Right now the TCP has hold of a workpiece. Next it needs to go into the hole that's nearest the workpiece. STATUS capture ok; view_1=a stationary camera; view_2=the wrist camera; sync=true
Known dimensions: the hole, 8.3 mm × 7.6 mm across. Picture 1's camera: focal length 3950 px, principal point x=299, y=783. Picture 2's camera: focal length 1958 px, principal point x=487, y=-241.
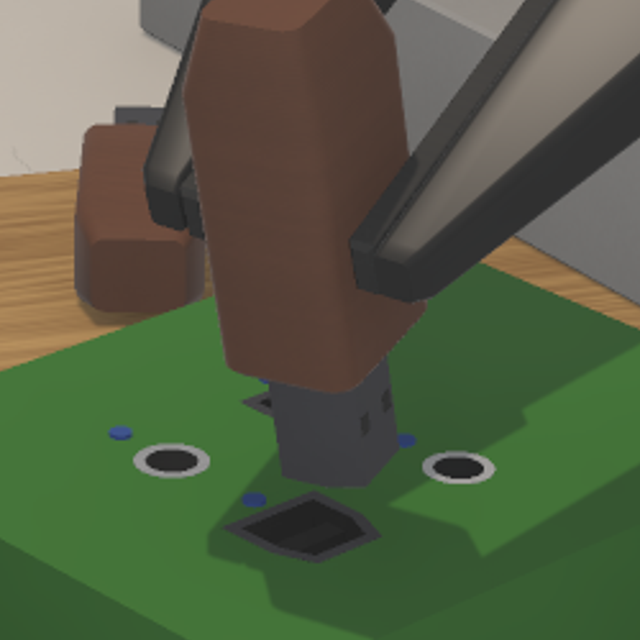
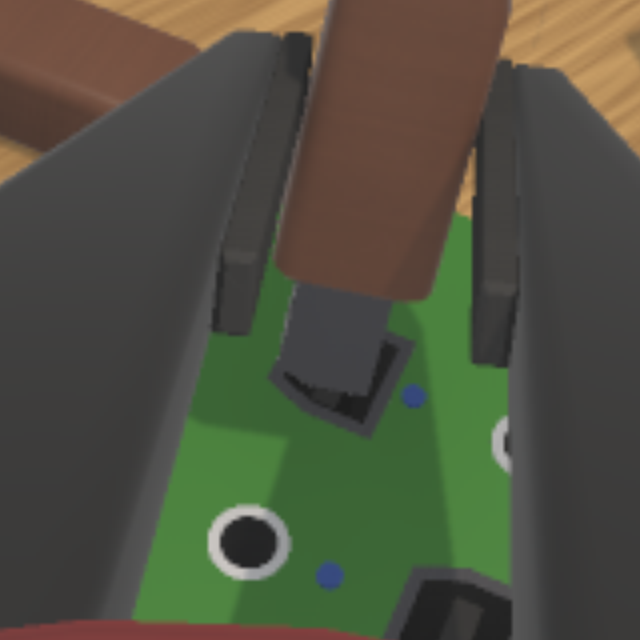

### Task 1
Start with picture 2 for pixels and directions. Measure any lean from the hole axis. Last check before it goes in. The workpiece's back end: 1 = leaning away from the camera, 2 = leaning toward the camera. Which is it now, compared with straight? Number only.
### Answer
1

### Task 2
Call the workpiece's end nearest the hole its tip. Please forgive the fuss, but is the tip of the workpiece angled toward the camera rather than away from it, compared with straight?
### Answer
Yes

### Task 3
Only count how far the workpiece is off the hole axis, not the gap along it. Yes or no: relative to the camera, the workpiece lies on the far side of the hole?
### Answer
No

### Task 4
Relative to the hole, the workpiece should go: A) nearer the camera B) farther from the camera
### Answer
B

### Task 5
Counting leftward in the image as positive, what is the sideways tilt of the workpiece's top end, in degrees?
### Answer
-2°

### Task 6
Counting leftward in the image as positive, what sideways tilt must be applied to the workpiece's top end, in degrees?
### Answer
2°

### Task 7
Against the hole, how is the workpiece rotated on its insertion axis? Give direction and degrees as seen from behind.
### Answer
Anticlockwise 16°

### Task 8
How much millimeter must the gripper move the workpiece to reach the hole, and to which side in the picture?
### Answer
1.3 mm to the right

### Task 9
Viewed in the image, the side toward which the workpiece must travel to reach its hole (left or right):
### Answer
Right

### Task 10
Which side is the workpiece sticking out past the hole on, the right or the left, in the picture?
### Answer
left
